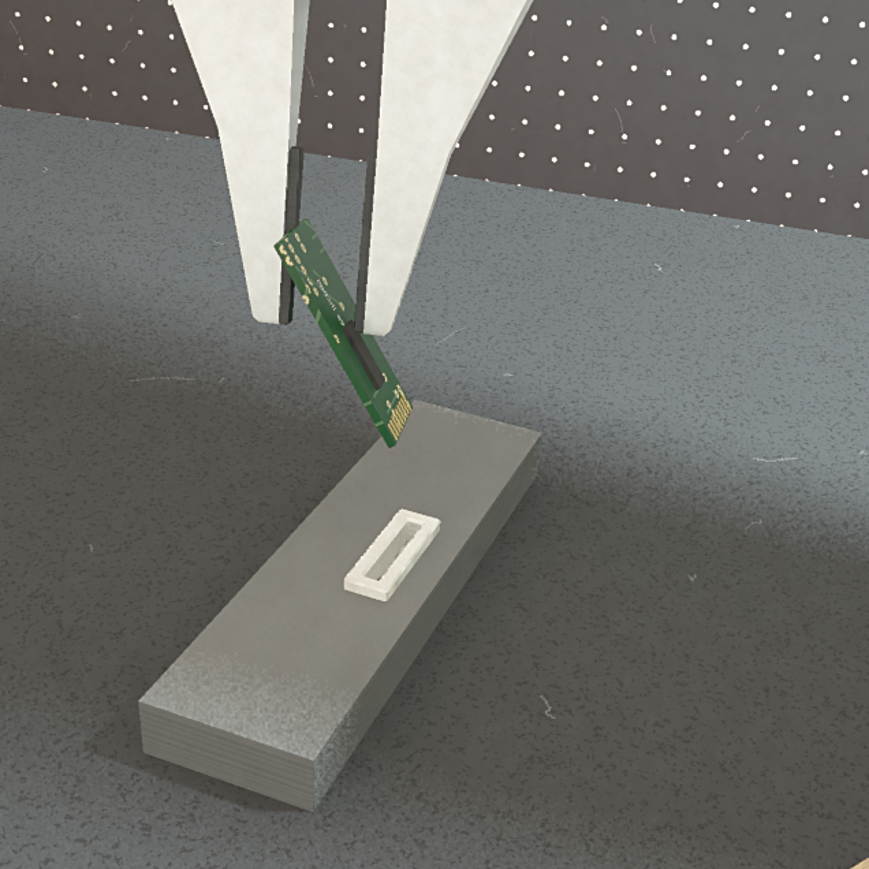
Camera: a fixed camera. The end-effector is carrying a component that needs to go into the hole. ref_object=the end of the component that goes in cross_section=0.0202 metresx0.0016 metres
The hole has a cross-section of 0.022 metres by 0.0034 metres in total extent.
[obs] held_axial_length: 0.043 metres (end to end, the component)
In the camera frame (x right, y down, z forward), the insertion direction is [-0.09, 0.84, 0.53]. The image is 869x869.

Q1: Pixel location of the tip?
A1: (401, 427)
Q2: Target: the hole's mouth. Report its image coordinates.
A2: (394, 547)
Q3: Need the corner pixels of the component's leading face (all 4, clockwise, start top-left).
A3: (406, 410), (413, 407), (396, 445), (389, 448)
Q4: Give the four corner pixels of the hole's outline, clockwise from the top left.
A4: (407, 518), (422, 522), (379, 579), (363, 574)
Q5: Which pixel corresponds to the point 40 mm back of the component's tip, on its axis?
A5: (299, 246)
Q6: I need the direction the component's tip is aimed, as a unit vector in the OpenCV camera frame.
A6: [0.45, 0.84, 0.32]
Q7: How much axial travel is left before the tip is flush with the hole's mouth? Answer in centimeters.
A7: 2.86 cm
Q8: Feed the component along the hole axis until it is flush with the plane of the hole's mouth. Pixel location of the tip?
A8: (396, 544)
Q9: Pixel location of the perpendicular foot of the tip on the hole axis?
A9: (399, 430)
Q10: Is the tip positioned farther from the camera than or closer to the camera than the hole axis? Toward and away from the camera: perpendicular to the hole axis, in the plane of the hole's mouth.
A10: Farther
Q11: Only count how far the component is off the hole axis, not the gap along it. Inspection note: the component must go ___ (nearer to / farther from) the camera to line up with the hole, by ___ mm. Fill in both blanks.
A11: Nearer to, 1.0 mm
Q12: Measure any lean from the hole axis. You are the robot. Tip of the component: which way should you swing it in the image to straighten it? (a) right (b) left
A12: b
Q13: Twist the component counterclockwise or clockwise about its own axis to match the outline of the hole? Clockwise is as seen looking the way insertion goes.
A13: Clockwise
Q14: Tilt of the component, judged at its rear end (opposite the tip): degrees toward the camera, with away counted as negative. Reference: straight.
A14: -14°
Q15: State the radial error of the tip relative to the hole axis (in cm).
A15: 0.11 cm
